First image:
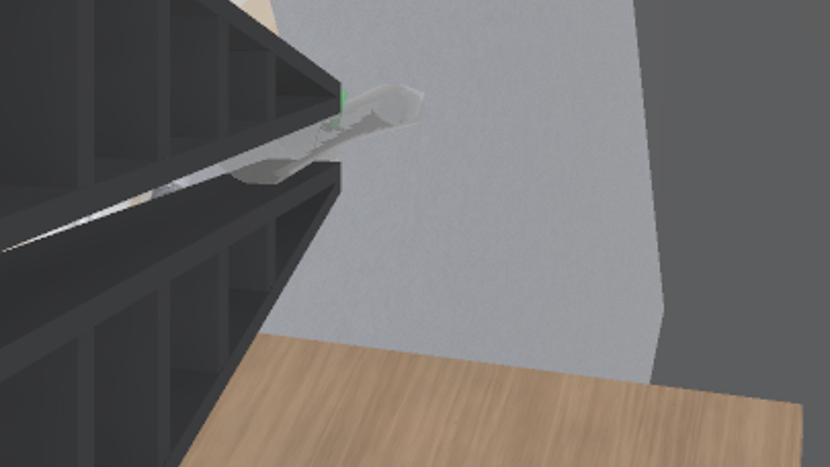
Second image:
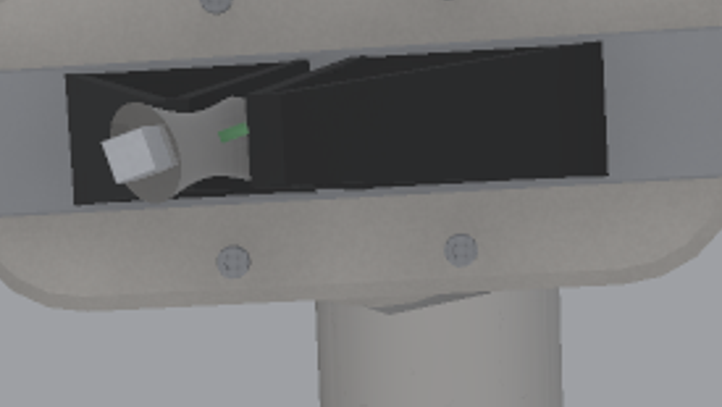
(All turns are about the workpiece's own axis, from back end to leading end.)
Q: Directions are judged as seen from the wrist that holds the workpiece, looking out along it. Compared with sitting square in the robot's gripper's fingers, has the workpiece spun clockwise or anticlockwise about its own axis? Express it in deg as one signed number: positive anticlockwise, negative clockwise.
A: -17
